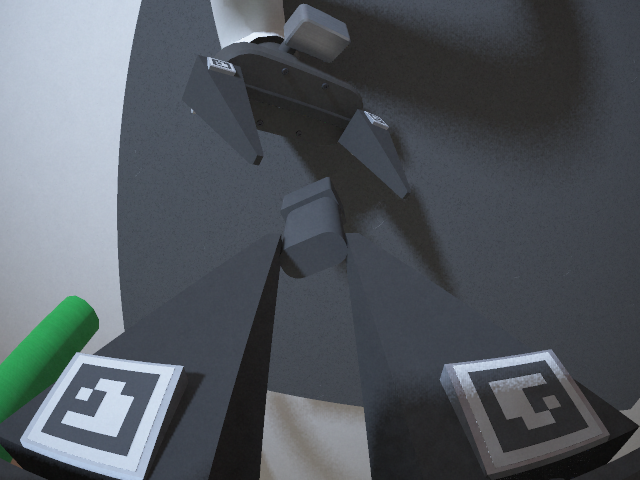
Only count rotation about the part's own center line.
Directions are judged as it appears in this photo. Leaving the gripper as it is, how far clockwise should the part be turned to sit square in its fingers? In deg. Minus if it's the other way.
+25
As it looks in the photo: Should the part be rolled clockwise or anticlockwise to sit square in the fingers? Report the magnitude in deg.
25 degrees clockwise
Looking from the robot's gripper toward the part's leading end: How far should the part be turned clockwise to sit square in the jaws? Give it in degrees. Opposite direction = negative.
+25
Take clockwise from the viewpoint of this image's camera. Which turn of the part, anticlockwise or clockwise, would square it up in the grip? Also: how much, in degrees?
25 degrees clockwise
